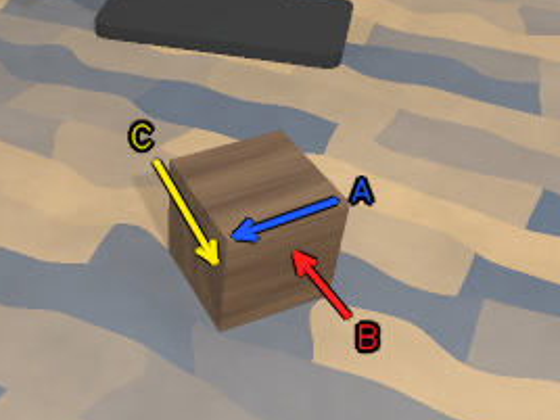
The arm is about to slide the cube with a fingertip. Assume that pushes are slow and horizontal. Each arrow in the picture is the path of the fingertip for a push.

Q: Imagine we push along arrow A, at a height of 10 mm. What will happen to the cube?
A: It slides, and turns counterclockwise by about 30° (seen from above).
